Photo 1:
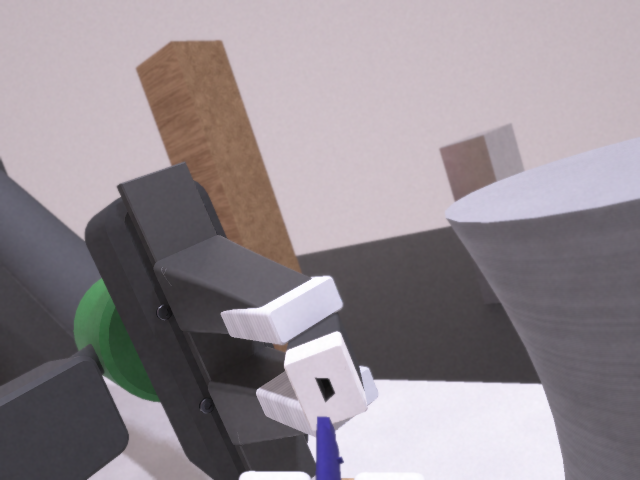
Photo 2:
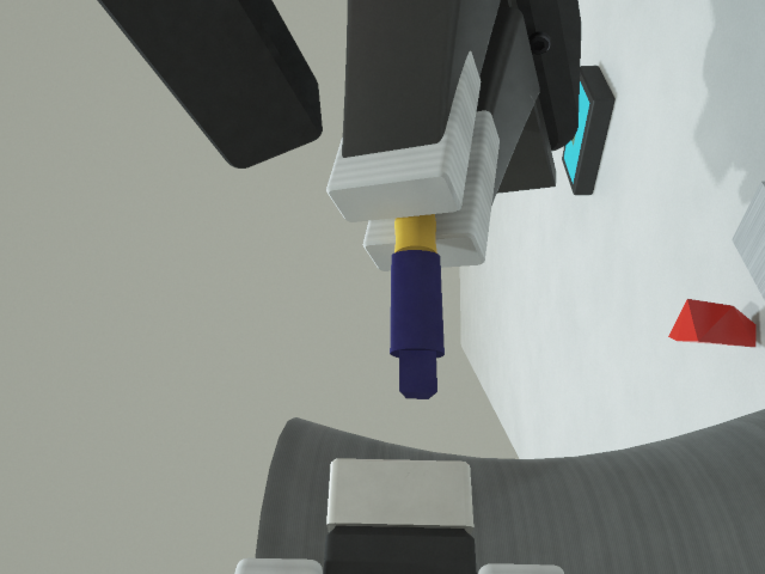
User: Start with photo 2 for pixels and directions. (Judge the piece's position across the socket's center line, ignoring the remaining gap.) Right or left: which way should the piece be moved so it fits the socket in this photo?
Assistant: left
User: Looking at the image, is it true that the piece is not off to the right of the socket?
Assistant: No
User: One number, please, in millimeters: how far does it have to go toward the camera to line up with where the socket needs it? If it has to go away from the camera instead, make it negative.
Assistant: -0.8 mm
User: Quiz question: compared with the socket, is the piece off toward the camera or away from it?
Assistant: Toward it
